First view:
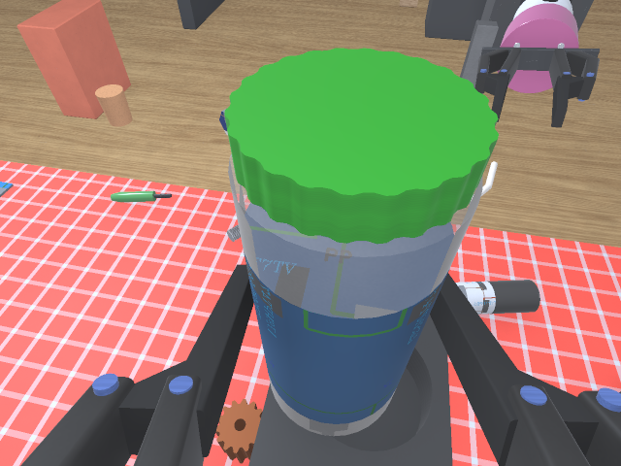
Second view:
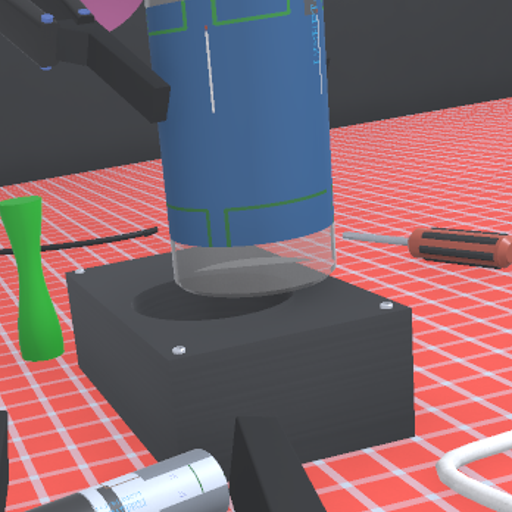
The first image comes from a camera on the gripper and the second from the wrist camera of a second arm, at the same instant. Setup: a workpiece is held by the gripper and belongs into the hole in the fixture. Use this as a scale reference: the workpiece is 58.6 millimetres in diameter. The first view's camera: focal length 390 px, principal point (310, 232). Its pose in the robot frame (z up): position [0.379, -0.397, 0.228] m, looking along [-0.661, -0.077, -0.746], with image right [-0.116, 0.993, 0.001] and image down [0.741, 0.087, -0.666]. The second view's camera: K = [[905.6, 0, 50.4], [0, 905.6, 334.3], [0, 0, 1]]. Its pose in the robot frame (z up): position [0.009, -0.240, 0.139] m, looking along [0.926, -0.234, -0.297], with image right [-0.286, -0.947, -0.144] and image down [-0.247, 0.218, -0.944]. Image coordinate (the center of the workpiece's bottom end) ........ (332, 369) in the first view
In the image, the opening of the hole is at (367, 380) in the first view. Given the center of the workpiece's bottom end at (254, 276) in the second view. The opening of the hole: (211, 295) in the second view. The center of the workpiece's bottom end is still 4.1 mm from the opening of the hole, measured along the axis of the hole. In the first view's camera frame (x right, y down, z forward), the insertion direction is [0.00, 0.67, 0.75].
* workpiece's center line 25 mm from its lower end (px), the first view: (334, 344)
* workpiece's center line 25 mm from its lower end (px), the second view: (248, 209)
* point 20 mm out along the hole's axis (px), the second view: (206, 242)
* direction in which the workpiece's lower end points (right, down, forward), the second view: [0.14, 0.94, 0.30]
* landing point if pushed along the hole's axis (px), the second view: (255, 286)
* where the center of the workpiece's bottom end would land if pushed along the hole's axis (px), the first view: (331, 372)

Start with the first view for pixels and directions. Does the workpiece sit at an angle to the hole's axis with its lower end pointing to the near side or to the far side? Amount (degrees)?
0 degrees
